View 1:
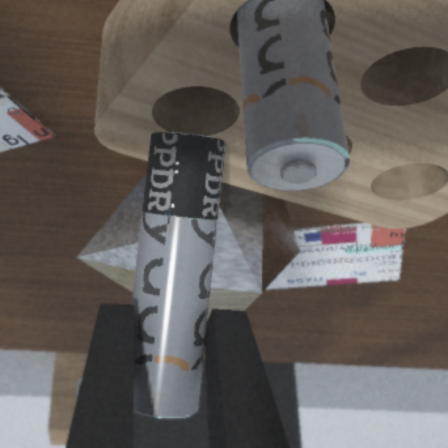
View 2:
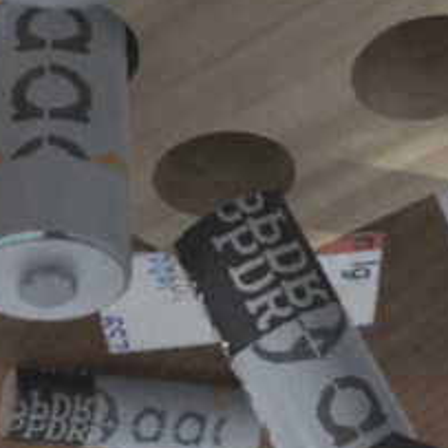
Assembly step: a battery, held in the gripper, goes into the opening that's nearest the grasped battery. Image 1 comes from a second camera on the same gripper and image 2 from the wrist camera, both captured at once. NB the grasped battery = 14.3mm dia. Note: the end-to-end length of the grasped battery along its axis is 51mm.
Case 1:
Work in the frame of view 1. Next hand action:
Swing the battery's back end 7 degrees right and 28 degrees to the near side, pivoting on its leading end. Move the battery 1 mm right. Then slide it straight in.
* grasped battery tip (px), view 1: (188, 136)
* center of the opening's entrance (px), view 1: (195, 113)
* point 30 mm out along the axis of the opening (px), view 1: (197, 257)
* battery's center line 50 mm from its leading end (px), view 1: (159, 405)
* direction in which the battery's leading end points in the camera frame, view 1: [0.11, -0.99, 0.08]
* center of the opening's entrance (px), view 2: (224, 177)
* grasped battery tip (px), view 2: (226, 220)
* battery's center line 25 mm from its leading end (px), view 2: (329, 412)
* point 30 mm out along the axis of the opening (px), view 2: (245, 410)
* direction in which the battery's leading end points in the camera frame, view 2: [-0.48, -0.85, 0.23]
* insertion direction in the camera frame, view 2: [-0.13, -0.80, 0.59]
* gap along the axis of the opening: 5 mm
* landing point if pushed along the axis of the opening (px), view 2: (222, 184)
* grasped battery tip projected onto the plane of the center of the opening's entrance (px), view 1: (188, 114)
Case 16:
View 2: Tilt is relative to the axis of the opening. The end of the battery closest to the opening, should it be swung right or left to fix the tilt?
It should be swung right.
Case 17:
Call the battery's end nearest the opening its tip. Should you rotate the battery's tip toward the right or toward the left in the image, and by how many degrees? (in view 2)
Toward the right, 22°
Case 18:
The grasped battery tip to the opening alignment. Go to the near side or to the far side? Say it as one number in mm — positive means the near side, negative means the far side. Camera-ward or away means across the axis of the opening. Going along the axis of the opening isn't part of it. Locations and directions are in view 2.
1
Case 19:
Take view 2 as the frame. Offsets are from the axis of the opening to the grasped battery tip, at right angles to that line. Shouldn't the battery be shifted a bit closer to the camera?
Yes
